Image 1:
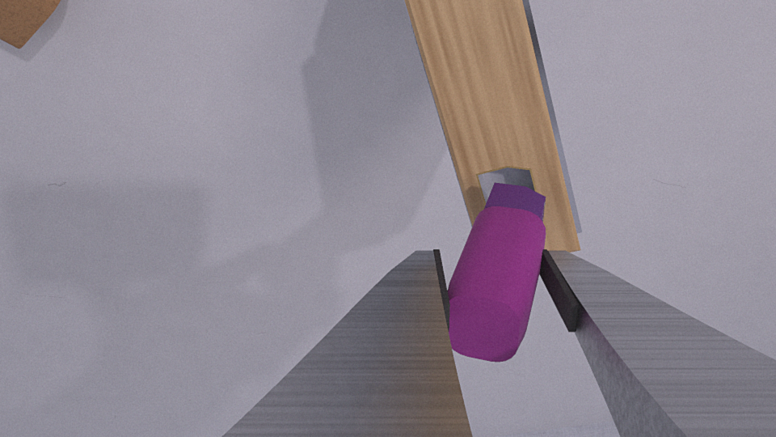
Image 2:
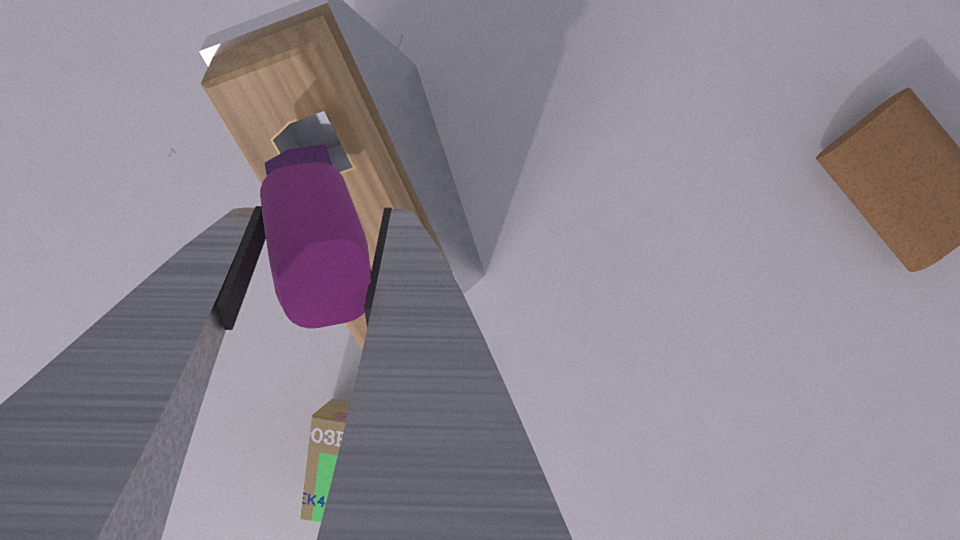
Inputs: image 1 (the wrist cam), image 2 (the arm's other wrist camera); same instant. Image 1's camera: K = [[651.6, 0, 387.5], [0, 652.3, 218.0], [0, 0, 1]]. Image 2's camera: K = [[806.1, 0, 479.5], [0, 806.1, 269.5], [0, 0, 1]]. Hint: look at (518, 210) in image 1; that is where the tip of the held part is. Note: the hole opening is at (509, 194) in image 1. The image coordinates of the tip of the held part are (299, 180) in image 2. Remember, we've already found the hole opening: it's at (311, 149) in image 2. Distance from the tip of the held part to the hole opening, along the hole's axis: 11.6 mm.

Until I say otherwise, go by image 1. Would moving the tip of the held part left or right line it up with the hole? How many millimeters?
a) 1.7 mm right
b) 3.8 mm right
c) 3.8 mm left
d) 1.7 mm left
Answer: d
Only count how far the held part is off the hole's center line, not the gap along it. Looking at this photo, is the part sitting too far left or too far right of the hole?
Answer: It's sitting too far right.
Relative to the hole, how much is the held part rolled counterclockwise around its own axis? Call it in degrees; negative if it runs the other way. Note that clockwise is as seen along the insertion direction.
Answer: -18
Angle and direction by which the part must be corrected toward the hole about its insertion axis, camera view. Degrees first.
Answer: 18° counterclockwise
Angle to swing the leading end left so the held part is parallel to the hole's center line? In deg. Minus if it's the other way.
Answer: +13
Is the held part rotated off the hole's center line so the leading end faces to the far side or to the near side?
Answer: near side
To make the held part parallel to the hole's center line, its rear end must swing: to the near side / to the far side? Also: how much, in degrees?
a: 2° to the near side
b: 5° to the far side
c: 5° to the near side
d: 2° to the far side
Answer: c
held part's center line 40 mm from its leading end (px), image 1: (486, 312)
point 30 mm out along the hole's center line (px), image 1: (515, 246)
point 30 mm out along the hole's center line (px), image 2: (298, 226)
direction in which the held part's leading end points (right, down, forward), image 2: [-0.28, -0.47, 0.84]
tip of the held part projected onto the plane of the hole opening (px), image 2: (304, 152)
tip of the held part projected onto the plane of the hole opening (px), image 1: (515, 192)
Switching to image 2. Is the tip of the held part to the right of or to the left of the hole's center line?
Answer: left
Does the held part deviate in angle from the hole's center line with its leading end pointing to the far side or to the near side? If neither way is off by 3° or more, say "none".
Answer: far side
